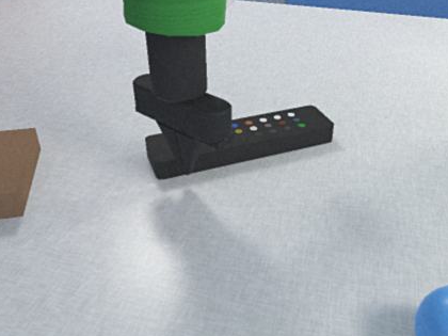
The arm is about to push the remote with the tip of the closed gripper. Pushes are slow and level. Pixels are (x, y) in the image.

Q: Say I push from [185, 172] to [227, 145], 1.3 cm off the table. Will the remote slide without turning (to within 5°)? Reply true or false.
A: false
